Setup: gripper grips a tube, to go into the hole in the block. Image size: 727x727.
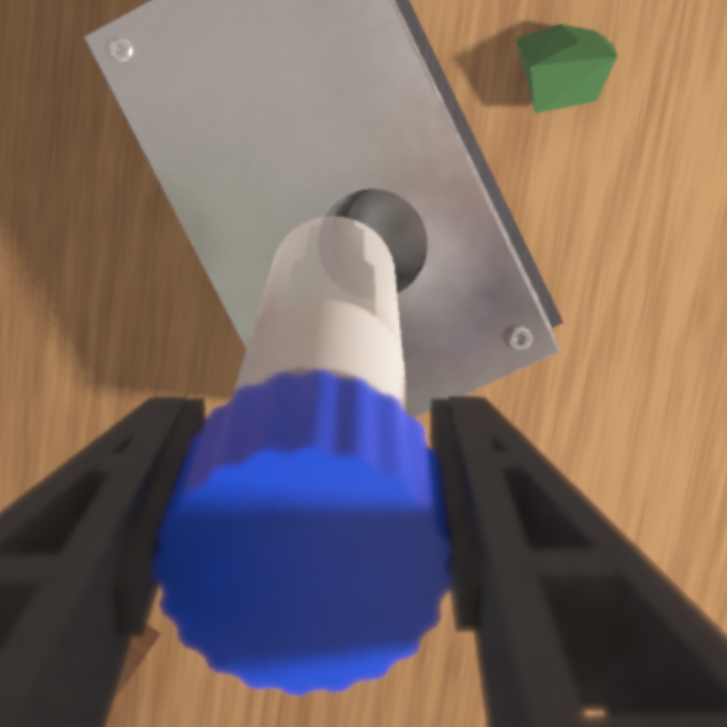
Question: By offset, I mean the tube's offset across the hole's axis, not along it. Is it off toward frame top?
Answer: No
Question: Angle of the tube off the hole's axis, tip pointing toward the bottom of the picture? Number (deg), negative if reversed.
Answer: -12
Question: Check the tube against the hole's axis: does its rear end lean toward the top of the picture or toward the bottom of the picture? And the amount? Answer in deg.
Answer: 12° down
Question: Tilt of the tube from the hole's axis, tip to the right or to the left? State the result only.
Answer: left
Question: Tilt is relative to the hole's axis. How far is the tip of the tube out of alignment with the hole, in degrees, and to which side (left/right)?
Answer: 7 degrees, left
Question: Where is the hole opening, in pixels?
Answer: (372, 244)
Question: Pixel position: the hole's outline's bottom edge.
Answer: (373, 299)
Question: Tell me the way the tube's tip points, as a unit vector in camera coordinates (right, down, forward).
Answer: [-0.04, -0.35, 0.94]
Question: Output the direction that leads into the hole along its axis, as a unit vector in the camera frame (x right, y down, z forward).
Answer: [0.08, -0.15, 0.99]
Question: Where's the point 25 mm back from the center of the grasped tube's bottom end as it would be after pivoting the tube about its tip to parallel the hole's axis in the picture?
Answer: (302, 296)
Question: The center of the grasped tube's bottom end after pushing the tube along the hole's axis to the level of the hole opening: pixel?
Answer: (354, 257)
